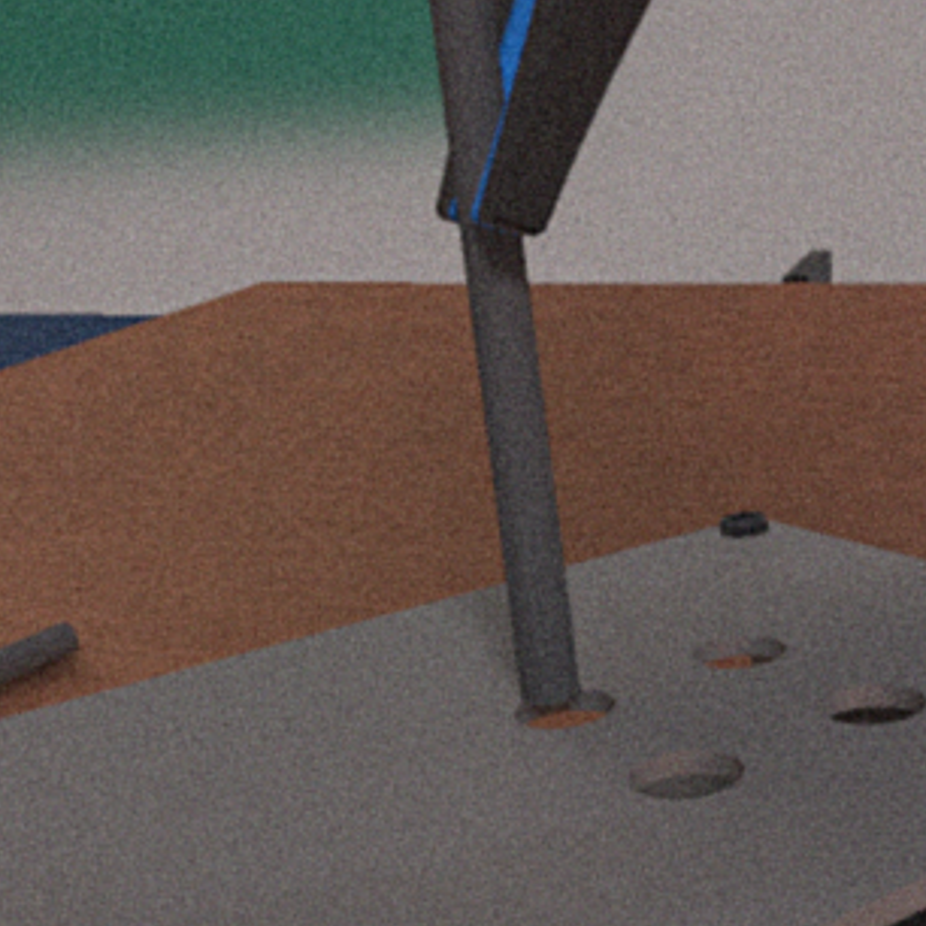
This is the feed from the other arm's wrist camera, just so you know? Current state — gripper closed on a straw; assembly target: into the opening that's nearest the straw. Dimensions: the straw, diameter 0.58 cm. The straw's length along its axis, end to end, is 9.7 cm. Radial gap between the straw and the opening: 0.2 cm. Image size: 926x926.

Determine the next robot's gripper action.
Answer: Shift the straw 0.0038 m to the near side. Then guide it straight in.

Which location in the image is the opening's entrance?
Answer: [565, 708]

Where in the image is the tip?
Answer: [551, 694]

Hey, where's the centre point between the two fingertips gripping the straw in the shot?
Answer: [484, 227]

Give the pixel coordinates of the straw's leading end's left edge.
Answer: [521, 698]

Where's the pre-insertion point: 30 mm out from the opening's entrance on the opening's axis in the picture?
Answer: [529, 399]

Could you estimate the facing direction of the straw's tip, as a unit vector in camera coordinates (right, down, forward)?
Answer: [0.11, 0.98, 0.14]

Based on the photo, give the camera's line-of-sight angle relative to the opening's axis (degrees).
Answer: 69°

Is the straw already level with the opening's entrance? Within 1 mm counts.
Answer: Yes

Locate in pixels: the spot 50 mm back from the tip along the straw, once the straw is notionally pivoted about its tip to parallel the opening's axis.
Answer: [491, 179]

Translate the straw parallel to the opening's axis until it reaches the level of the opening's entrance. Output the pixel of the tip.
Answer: [551, 696]

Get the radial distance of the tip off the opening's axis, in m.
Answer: 0.0040 m
